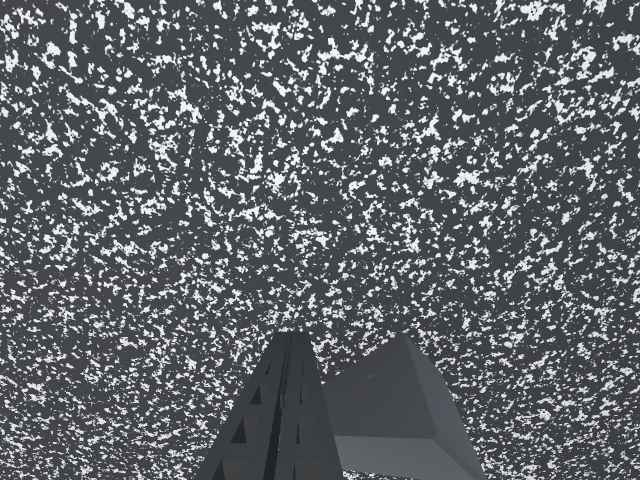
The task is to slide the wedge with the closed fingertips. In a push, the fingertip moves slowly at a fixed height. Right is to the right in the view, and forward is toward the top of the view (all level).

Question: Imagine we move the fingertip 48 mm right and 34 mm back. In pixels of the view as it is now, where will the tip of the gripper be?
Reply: (426, 414)

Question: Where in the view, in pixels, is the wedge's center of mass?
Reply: (371, 418)

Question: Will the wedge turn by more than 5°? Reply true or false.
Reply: true

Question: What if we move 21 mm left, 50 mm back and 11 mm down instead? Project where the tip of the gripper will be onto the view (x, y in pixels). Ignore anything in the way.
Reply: (247, 419)

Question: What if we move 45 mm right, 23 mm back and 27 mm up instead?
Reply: (447, 469)
